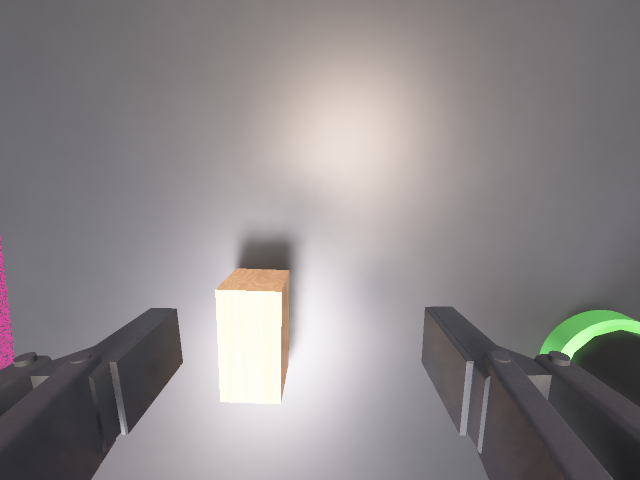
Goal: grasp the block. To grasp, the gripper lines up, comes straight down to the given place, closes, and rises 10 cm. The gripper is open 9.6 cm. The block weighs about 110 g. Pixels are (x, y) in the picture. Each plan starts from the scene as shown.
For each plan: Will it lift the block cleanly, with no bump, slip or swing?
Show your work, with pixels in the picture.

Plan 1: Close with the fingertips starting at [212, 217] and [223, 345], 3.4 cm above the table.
Way in: a finger hits the block at [233, 358].
Answer: No

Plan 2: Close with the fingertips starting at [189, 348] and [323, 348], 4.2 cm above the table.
Way in: clear.
The fingers overlap it by 0.6 cm from their tips.
Width at the pads: 4.4 cm
Once gripped, the pads press on it head-on.
Weight: about 110 g
Center of mass: [257, 332], 0.3 cm horizontally from the middle of where it's gripped
The pads can hold that.
Answer: Yes

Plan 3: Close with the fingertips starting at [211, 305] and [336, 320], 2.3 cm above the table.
Way in: clear.
The fingers overlap it by 2.5 cm from their tips.
Width at the pads: 4.4 cm
Once gripped, the pads press on it head-on.
Weight: about 110 g
Center of mass: [257, 332], 1.7 cm horizontally from the middle of where it's gripped
The pads can hold that.
Answer: Yes

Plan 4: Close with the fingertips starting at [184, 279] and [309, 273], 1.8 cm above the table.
Way in: clear.
The fingers overlap it by 2.9 cm from their tips.
Width at the pads: 4.4 cm
Once gripped, the pads press on it head-on.
Weight: about 110 g
Center of mass: [257, 332], 4.0 cm horizontally from the middle of where it's gripped
The pads can hold that.
Answer: Yes

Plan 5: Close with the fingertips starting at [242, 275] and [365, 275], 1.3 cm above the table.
Way in: a finger hits the block at [227, 289].
Answer: No

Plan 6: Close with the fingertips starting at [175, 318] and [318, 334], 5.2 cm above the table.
Way in: clear.
Between the pads: nothing. They close 0.4 cm short of it.
Answer: No

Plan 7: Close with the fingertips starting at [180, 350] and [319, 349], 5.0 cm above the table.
Way in: clear.
Between the pads: nothing. They close 0.2 cm short of it.
Answer: No

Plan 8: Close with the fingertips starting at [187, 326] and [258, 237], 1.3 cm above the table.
Way in: clear.
The fingers overlap it by 3.5 cm from their tips.
They meet a corner or a slope.
That's too steep for friction to hold.
Answer: No
